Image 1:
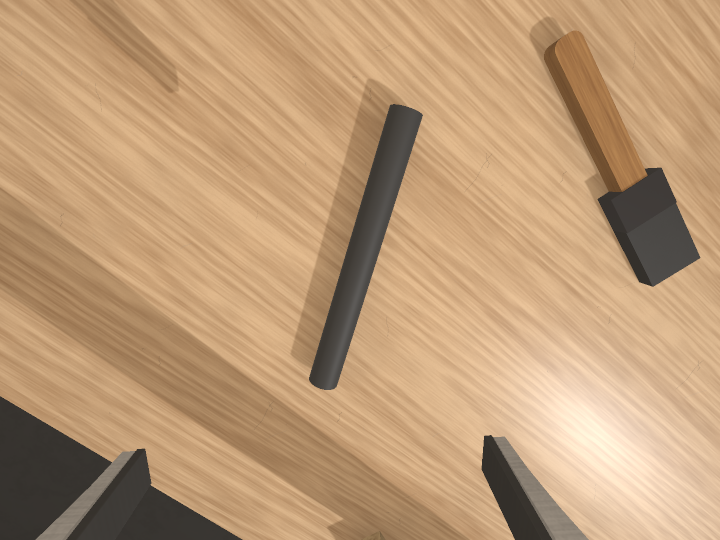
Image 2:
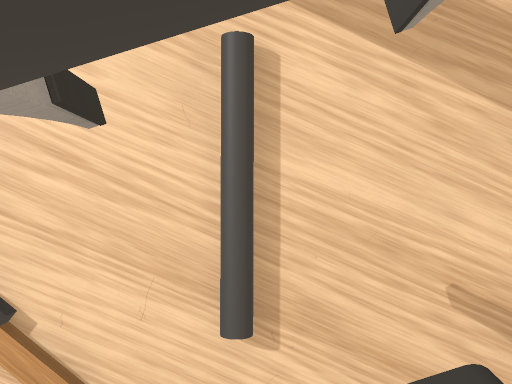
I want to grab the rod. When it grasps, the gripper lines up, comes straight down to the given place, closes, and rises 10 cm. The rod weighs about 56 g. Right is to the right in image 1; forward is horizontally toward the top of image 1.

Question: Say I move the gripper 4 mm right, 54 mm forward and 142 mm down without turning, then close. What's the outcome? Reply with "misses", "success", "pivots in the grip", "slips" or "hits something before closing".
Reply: success
